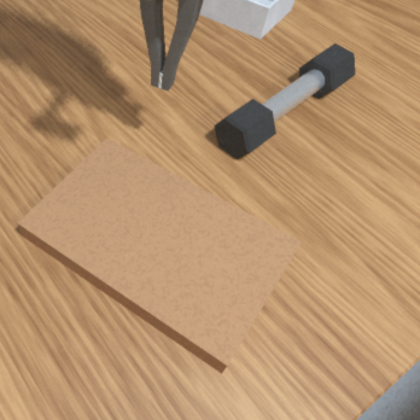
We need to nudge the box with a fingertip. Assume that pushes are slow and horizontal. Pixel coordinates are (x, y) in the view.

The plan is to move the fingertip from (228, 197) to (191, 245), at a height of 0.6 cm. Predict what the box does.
It slides, and turns clockwise by about 15° (seen from above).
